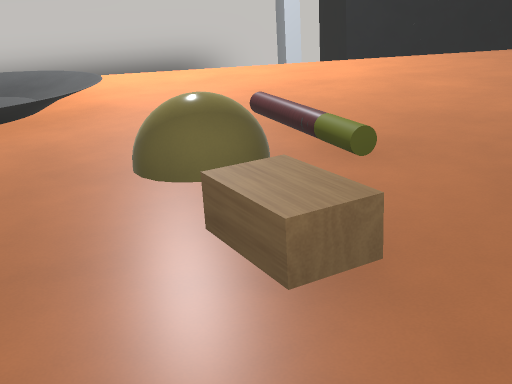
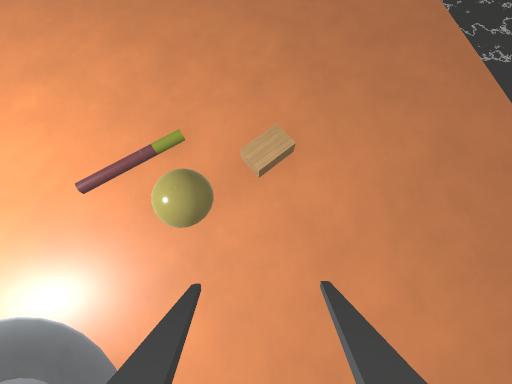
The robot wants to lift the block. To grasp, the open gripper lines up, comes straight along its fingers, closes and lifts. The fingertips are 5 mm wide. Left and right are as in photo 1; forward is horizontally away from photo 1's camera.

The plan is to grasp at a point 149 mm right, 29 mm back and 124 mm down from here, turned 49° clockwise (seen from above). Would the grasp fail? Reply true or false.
false
